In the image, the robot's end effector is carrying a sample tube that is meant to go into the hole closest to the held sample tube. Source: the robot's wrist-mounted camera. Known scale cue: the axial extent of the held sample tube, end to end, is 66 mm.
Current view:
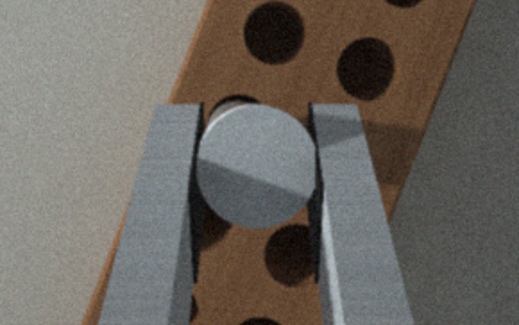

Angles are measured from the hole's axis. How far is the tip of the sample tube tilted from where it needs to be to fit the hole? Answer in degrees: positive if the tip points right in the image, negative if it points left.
-4°
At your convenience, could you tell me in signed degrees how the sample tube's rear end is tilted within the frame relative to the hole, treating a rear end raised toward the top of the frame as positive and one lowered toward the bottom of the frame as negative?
+3°
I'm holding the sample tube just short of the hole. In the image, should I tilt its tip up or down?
Up
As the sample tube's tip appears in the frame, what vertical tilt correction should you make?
Tip tilted up
